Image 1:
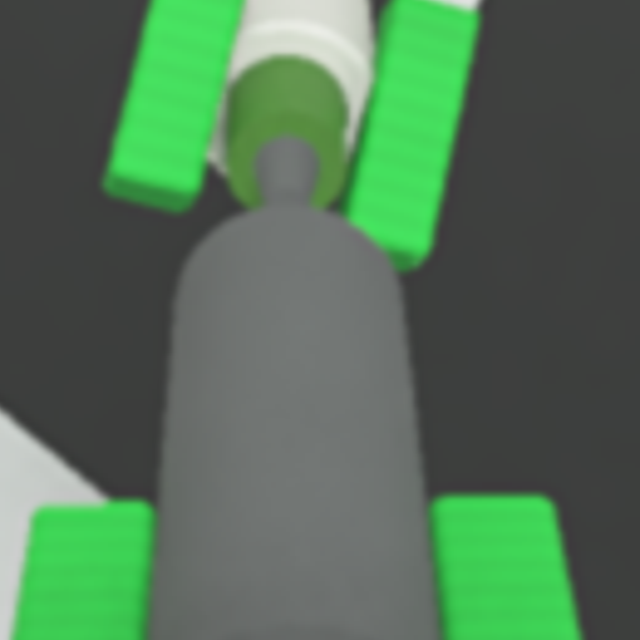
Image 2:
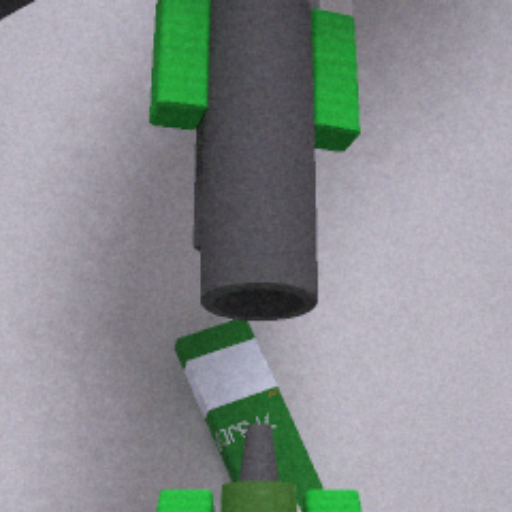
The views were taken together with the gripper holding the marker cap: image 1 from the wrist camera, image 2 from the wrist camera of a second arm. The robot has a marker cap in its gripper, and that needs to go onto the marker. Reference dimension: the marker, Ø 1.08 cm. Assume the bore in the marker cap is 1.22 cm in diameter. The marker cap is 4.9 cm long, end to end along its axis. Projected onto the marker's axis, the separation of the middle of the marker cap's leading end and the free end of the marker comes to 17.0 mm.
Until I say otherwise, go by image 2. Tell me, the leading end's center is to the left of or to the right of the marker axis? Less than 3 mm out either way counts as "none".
none

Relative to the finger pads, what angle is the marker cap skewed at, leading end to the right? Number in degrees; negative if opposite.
0
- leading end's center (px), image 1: (289, 305)
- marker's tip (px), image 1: (287, 206)
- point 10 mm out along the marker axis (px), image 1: (288, 262)
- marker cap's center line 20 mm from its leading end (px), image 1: (291, 452)
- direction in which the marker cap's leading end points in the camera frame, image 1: [-0.01, -0.60, 0.80]
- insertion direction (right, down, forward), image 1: [-0.01, -0.60, 0.80]
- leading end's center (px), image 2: (259, 304)
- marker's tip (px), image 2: (259, 426)
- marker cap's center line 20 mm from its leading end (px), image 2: (259, 173)
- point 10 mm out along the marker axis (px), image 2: (259, 353)
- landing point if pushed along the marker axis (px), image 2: (259, 426)
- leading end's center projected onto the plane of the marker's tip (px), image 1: (287, 206)

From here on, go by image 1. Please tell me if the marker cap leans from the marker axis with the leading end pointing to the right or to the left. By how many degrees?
0°
